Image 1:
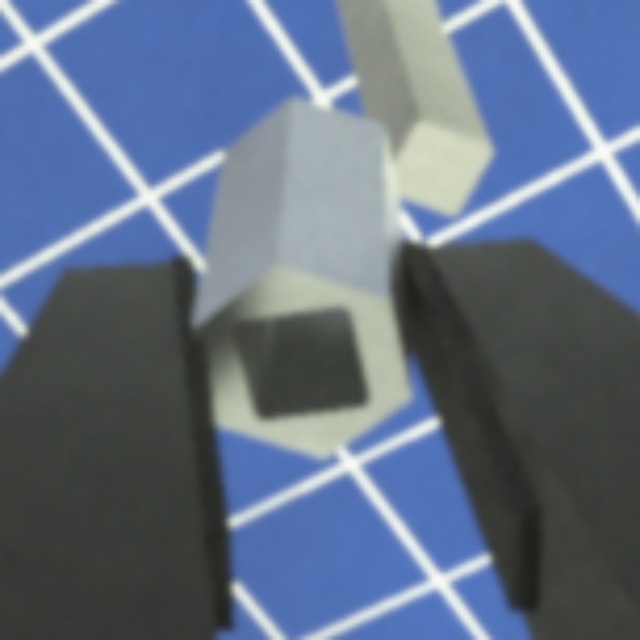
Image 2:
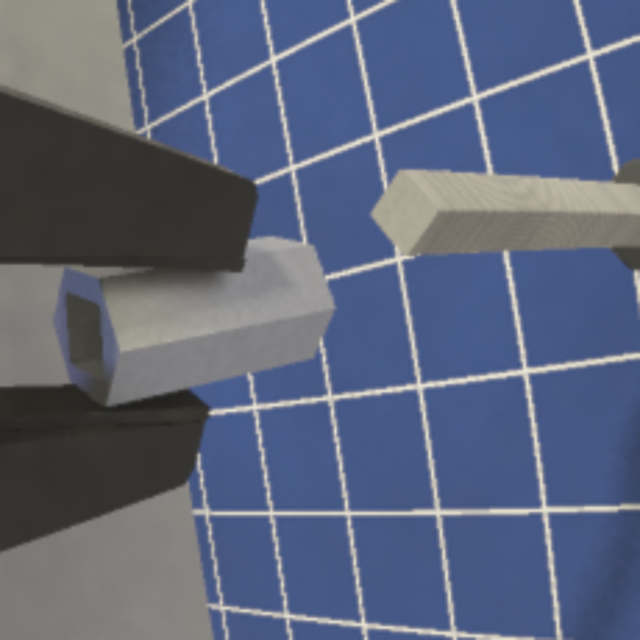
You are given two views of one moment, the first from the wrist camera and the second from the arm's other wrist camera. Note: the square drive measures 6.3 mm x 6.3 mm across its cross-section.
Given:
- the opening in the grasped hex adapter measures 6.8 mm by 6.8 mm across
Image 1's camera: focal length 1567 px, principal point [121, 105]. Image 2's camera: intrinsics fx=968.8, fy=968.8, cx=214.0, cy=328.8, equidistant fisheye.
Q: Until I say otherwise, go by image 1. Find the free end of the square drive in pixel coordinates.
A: [437, 169]
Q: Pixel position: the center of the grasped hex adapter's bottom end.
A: [312, 178]
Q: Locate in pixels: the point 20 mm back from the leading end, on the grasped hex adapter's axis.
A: [303, 334]
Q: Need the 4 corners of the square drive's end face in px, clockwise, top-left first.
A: [418, 120], [495, 149], [455, 217], [380, 189]
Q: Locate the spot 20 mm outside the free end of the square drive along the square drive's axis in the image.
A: [486, 325]
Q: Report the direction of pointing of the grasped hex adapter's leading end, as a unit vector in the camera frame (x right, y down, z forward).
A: [0.14, -0.41, 0.90]
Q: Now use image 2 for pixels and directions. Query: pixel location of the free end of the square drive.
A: [403, 212]
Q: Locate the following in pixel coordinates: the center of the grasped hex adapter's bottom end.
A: [294, 296]
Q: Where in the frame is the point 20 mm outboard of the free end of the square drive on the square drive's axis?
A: [250, 213]
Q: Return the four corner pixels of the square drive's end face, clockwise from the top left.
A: [401, 167], [439, 210], [405, 257], [370, 214]
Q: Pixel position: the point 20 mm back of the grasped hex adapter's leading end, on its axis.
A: [116, 329]
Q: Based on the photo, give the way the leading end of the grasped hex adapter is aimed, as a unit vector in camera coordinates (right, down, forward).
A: [0.83, -0.17, 0.54]
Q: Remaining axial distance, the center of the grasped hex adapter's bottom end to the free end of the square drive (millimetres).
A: 8.1 mm
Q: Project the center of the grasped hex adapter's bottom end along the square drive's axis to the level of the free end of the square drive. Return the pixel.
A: [351, 291]
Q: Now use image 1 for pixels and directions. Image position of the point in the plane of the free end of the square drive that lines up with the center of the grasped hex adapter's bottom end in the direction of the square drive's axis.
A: [303, 123]
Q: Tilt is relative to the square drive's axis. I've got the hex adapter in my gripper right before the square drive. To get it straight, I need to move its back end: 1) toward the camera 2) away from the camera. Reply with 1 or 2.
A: 2
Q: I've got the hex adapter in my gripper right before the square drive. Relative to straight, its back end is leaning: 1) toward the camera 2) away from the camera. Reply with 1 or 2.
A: 1
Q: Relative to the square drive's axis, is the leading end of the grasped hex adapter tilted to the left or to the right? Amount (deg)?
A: Right, 5 degrees
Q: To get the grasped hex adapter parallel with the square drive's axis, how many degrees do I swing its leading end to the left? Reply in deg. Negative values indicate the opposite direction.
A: 5
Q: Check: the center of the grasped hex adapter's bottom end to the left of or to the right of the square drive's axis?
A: Left
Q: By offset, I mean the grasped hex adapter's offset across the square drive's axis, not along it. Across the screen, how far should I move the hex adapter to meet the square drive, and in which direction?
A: 8.8 mm to the right
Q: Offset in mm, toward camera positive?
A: 6.5 mm
